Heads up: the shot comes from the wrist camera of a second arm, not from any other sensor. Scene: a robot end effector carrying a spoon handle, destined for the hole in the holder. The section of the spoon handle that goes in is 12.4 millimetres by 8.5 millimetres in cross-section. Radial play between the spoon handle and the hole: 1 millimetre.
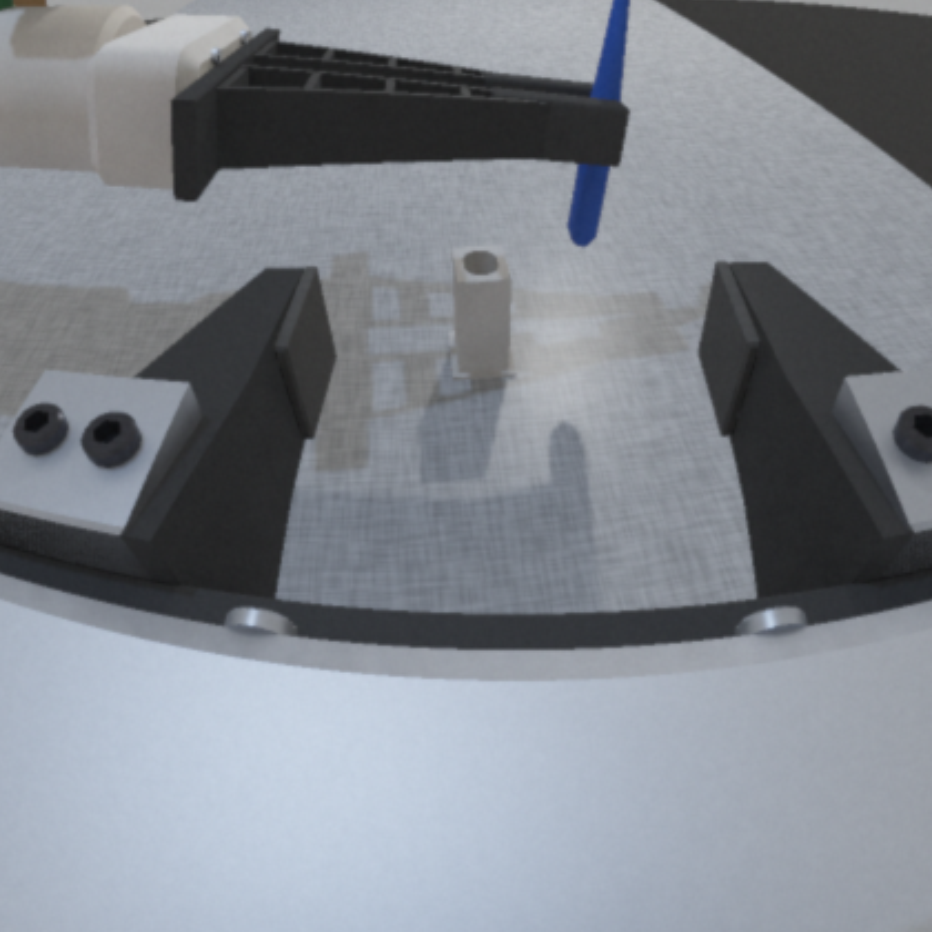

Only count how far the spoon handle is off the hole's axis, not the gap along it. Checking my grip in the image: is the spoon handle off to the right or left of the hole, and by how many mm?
Right, 31 mm
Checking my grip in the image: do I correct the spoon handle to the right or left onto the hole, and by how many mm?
Left, 31 mm
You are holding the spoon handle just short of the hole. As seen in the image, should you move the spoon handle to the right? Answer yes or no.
No
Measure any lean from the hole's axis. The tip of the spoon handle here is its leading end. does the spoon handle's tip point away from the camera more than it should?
no
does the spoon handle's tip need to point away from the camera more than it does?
yes
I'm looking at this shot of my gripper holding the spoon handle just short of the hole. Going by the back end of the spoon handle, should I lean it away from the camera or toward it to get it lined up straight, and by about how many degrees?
Toward the camera, 6.6°
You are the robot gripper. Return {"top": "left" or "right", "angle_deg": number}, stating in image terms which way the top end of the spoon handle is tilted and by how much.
{"top": "right", "angle_deg": 6.5}
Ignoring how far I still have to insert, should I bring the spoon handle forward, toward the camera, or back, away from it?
I should bring it forward.
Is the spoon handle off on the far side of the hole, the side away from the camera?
Yes
